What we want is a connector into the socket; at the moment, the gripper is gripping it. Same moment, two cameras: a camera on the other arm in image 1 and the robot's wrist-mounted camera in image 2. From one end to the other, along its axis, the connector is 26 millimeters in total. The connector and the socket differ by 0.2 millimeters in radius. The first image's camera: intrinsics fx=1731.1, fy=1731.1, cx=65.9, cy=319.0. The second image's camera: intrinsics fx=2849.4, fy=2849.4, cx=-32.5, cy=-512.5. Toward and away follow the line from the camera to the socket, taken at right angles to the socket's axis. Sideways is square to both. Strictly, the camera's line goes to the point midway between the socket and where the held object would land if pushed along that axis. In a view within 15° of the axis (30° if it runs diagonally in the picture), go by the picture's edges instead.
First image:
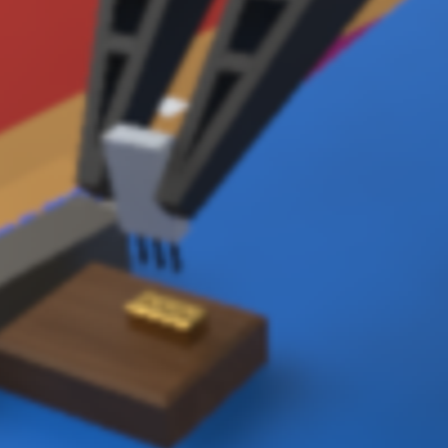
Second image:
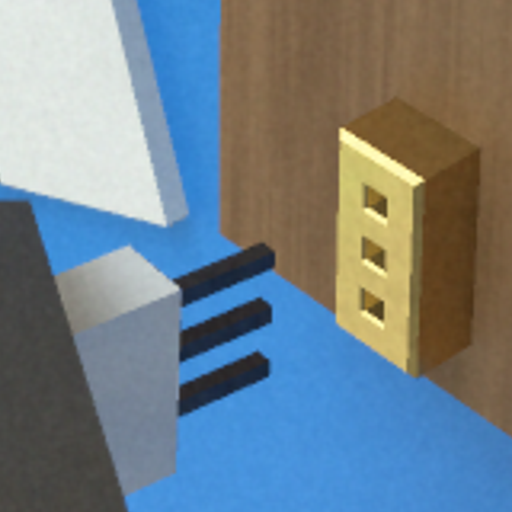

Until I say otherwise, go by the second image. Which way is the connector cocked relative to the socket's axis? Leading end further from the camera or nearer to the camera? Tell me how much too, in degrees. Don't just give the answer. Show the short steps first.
Leading end at (266, 309)
10 mm back along its center line: (115, 375)
If it were straight, that would be at (125, 391)
The difference has a component of 2.6 px further from the camera
At about 9.68 px/mm, that's 2.6 / 9.68 = 0.3 mm
Its tail end leans asin(0.3 / 10) = 2° that way, so its leading end points nearer to the camera
Answer: 2° nearer

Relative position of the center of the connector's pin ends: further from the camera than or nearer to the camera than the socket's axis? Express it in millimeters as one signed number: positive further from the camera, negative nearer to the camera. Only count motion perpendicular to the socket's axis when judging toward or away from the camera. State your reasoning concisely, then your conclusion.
The second image: leading end at (266, 309), socket at (373, 256)
The first image: leading end at (161, 266), socket at (167, 307)
Let g be the gap along the axis, d the offset away from the second image's camera, and s the offset downward in the second image
s ≈ -0.4 mm
In the second image it looks 6.4 mm out along the axis: 0.82 g + 0.58 d = 6.4
In the first image it looks 7.2 mm out along the axis: 0.85 g - 0.52 d + 0.11 s = 7.2
Solving: g = 8.2 mm, d = -0.5 mm
Answer: -0.5

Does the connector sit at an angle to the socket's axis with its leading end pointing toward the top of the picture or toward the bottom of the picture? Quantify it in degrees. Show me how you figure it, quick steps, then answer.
Leading end at (266, 309)
10 mm back along its center line: (115, 375)
If it were straight, that would be at (125, 391)
The difference has a component of 18.9 px toward the top of the picture
At about 20.13 px/mm, that's 18.9 / 20.13 = 0.9 mm
Its tail end leans asin(0.9 / 10) = 5° that way, so its leading end points toward the bottom of the picture
Answer: 5° down

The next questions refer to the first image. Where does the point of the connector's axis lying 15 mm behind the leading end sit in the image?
(148, 193)

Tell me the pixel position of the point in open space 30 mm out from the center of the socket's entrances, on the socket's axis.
(156, 156)

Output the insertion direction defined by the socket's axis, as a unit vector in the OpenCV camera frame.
[0.09, 0.84, 0.53]

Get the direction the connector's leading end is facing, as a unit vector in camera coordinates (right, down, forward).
[0.18, 0.81, 0.56]

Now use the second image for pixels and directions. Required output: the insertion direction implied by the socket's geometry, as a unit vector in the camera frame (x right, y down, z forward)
[0.78, -0.26, 0.56]

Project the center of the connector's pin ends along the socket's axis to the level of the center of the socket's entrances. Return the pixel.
(374, 247)

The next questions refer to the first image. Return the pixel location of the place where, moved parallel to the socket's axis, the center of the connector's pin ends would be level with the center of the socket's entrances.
(164, 306)

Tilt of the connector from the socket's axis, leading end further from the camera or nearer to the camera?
further

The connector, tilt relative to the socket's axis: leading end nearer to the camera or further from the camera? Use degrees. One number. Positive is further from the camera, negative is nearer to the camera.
3

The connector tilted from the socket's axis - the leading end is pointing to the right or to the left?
right
